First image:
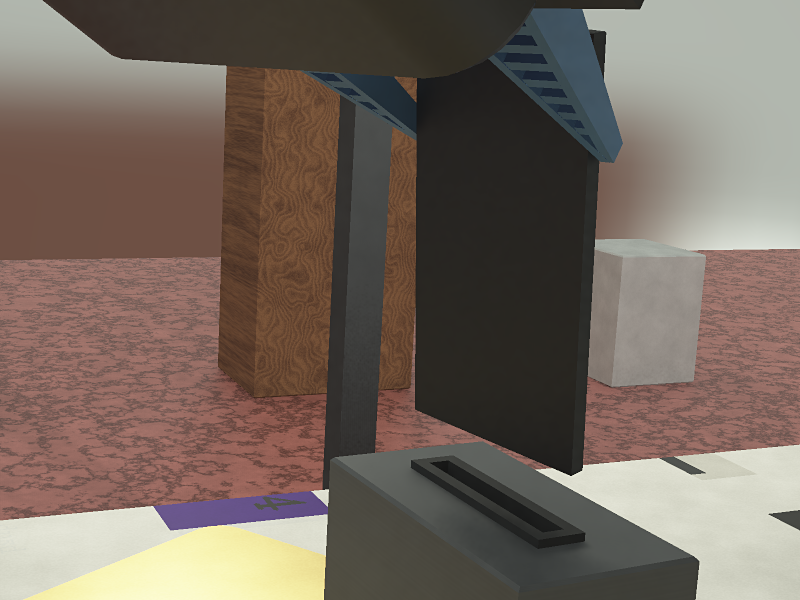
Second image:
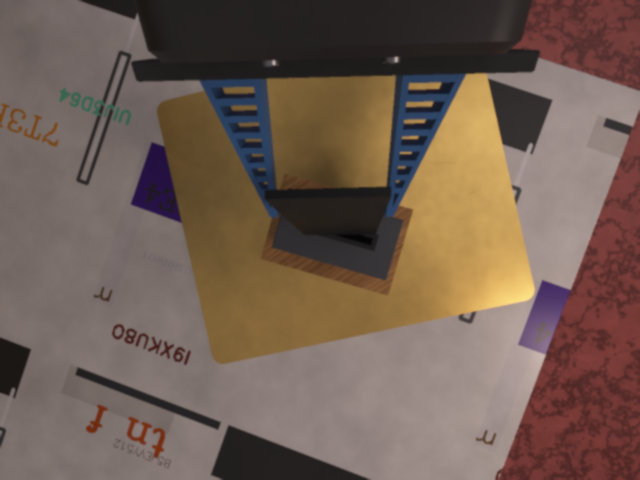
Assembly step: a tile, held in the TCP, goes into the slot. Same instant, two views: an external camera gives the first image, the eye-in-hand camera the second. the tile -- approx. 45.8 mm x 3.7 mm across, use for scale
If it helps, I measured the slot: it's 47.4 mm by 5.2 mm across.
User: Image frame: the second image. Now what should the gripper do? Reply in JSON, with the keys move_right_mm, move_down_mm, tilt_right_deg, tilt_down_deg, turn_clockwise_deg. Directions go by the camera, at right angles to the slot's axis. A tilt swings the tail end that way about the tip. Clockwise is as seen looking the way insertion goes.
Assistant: {"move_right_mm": -0.3, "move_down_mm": 0.1, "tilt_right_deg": 4, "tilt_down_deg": 8, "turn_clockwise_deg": 16}
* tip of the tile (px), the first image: [494, 439]
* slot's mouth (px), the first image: [492, 493]
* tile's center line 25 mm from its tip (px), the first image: [497, 332]
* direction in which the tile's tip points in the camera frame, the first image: [0.00, 0.94, 0.33]
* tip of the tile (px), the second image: [339, 231]
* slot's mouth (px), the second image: [338, 232]
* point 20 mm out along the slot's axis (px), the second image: [339, 231]
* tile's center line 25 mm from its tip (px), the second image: [337, 225]
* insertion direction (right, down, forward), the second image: [0.04, -0.01, 1.00]
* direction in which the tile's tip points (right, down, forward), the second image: [0.11, 0.13, 0.98]
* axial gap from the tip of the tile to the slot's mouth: 1.25 cm
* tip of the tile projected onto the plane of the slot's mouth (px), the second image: [339, 232]
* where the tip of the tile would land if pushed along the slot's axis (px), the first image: [490, 493]
